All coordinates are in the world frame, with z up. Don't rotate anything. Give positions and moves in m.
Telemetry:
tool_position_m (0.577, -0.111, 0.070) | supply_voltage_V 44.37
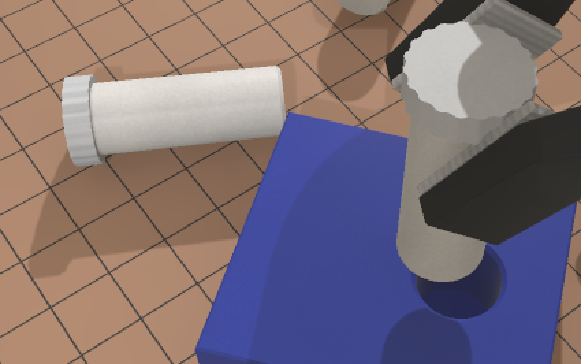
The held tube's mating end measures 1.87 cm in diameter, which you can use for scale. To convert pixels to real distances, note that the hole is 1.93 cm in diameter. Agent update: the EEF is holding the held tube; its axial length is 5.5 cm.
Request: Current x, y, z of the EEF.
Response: (0.577, -0.111, 0.070)
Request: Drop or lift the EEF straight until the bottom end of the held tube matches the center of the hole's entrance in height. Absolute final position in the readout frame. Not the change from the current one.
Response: (0.577, -0.111, 0.059)
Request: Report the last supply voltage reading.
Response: 44.37 V
